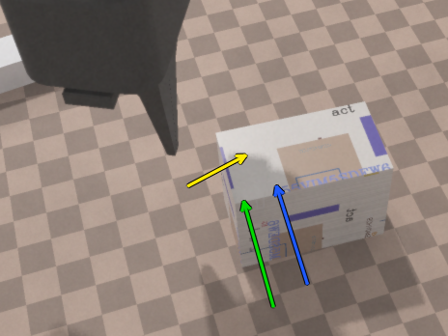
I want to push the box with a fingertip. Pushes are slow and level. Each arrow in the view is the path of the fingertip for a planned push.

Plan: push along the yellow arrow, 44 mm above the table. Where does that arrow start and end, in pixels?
From (188, 185) to (245, 155)

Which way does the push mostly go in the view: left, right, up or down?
right

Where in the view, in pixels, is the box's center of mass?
(302, 185)

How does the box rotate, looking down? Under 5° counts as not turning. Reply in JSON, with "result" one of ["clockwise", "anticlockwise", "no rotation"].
{"result": "clockwise"}
